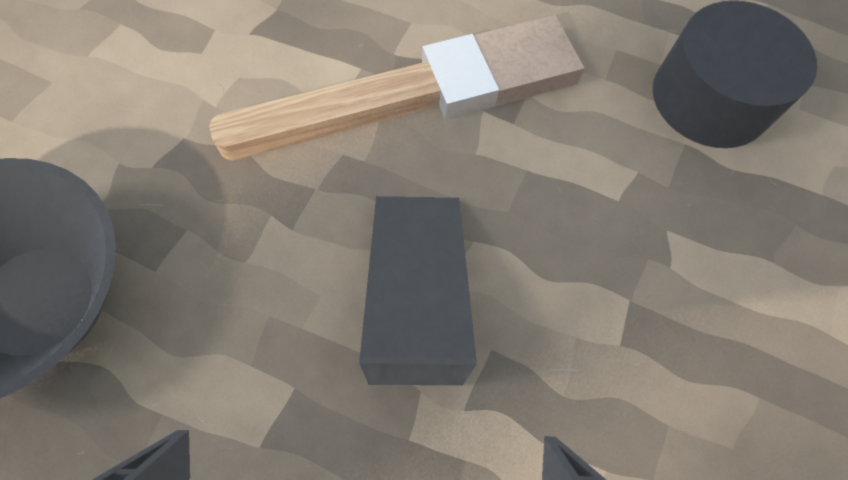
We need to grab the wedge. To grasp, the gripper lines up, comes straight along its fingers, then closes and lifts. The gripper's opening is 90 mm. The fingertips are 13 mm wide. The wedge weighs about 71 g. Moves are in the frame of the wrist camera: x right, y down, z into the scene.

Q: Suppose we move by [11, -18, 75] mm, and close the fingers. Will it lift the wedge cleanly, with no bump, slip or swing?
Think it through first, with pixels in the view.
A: Open fingertips: [300, 334] and [530, 339]
Their height above the table: 11 mm
Way in: clear.
The fingers overlap it by 39 mm from their tips.
Width at the pads: 36 mm
Once gripped, the pads press on it head-on.
Weight: about 71 g
Center of mass: [417, 303]
The pads can hold that.
Answer: Yes.

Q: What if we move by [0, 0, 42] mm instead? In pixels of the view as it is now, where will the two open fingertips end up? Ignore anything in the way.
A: [243, 404] and [515, 409]
